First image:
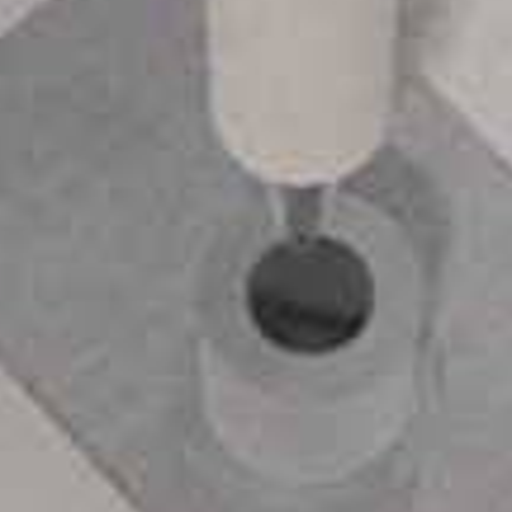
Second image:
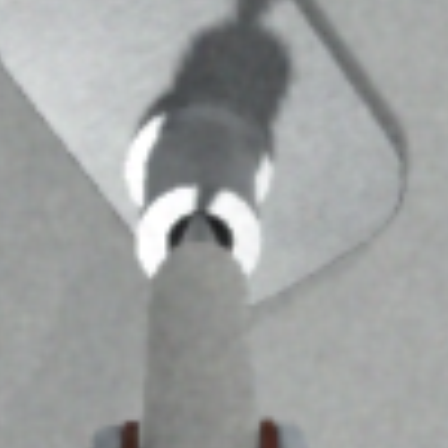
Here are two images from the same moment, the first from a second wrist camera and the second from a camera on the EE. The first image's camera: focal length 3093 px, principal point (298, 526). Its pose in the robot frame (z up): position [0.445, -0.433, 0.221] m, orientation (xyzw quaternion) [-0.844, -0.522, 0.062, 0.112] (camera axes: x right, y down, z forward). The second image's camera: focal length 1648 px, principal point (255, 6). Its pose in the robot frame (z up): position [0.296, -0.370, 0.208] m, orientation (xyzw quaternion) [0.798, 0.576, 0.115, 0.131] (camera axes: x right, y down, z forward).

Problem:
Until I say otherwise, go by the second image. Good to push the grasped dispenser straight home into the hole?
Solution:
No. Tilt the grasped dispenser's back end 5° away from the camera, pivoting on its tip. Shift the grasped dispenser 3.4 mm away from the camera. Then guide it straight in.
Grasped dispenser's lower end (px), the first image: (301, 245)
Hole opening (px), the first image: (310, 294)
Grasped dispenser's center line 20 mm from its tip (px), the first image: (301, 105)
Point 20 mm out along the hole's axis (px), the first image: (315, 186)
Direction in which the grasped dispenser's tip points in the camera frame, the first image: [0.00, 0.34, 0.94]
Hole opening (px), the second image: (199, 241)
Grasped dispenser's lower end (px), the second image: (198, 217)
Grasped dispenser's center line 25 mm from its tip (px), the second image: (199, 306)
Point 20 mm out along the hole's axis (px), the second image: (200, 327)
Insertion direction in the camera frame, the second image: [-0.03, -0.34, 0.94]
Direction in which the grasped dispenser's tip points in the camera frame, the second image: [-0.04, -0.26, 0.97]
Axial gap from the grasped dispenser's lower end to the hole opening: 0.2 mm
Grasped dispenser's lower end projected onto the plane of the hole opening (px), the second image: (198, 216)
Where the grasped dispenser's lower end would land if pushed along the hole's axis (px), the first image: (301, 246)
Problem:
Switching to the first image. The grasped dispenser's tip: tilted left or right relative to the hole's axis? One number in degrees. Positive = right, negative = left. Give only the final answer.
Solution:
+1
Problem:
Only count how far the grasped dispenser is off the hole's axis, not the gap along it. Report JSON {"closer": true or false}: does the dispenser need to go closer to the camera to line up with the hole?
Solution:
{"closer": true}
